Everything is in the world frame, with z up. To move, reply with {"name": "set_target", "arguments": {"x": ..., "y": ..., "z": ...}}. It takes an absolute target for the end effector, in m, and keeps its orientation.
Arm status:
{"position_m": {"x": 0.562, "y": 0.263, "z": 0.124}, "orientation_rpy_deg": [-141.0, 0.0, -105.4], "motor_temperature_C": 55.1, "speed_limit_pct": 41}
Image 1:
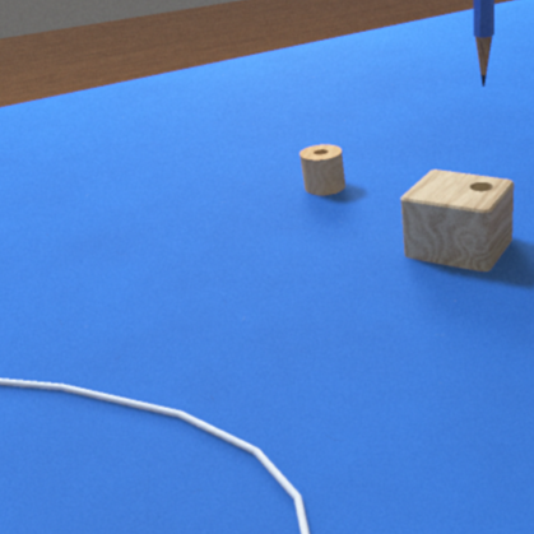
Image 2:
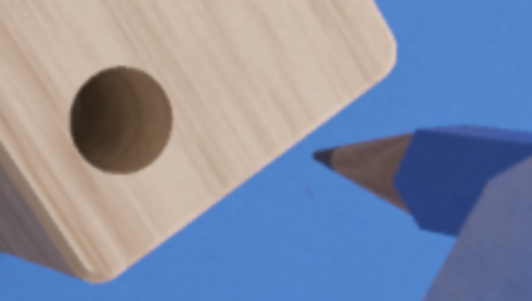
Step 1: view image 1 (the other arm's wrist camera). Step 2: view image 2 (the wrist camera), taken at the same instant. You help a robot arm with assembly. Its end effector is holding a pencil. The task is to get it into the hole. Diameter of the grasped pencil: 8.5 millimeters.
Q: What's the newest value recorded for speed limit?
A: 41%
